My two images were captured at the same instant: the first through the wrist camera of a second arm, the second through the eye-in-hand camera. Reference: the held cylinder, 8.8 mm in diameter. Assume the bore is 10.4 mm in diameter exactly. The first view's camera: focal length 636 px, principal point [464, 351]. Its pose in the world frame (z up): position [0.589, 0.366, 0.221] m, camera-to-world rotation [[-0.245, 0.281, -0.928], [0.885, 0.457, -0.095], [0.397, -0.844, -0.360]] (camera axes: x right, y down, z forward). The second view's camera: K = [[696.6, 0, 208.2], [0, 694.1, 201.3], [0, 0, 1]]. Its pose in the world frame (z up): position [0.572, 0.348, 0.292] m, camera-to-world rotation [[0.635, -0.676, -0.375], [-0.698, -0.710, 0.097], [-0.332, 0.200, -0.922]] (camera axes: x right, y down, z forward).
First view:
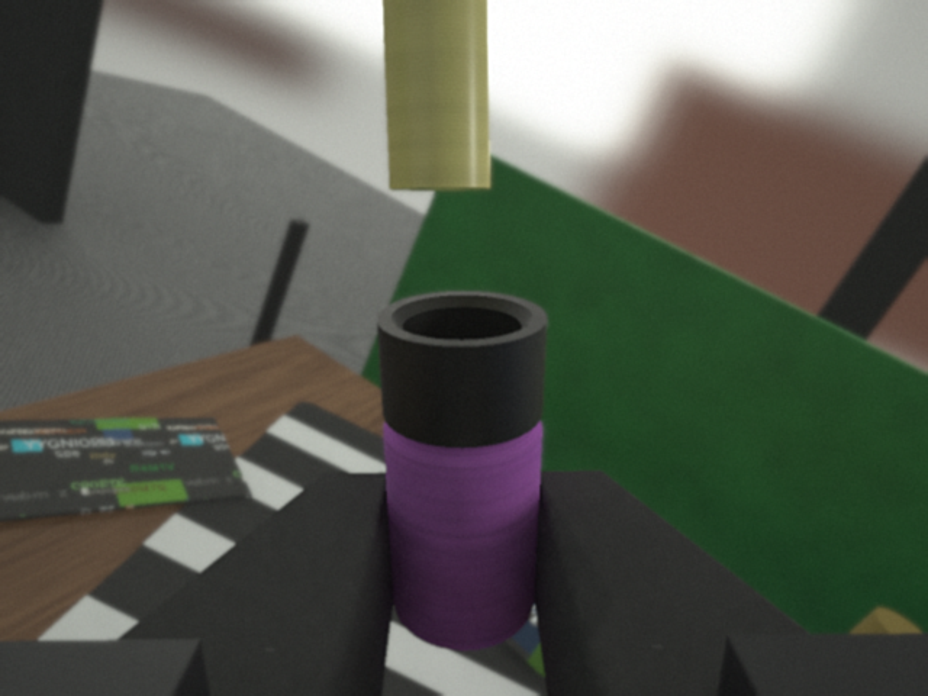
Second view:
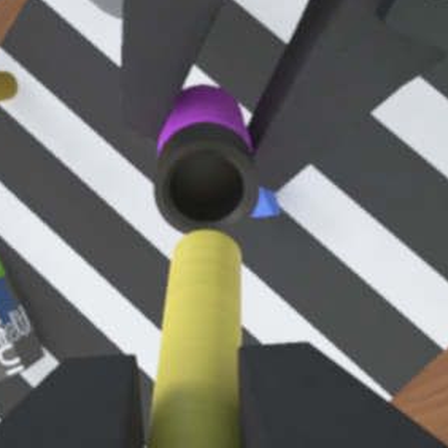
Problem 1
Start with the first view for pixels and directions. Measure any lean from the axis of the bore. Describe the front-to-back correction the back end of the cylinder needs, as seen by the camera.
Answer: Leaning toward the camera

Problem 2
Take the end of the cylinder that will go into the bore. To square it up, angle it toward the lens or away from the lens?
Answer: Away from the lens

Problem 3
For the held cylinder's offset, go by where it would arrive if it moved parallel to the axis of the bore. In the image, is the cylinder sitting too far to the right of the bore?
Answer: No

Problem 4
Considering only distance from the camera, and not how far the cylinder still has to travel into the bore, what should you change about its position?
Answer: Move it closer to the camera

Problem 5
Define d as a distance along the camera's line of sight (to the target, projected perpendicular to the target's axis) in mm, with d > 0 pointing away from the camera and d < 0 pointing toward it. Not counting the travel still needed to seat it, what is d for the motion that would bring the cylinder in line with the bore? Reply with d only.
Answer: -5

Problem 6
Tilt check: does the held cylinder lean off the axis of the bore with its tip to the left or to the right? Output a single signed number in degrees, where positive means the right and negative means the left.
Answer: +0.4
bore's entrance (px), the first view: [462, 315]
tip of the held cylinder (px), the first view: [439, 189]
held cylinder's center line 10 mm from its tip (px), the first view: [436, 66]
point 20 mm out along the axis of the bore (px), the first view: [460, 61]
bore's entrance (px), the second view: [206, 191]
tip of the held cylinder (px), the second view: [206, 258]
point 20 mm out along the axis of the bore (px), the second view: [210, 261]
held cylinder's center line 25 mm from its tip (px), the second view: [196, 415]
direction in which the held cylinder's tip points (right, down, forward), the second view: [0.04, -0.54, 0.84]
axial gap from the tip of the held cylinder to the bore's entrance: 0.010 m
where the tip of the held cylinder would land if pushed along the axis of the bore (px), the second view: [205, 224]
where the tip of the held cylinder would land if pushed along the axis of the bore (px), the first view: [441, 299]

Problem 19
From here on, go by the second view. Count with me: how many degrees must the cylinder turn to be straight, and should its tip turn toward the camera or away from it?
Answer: 9.0 degrees, away from the camera.
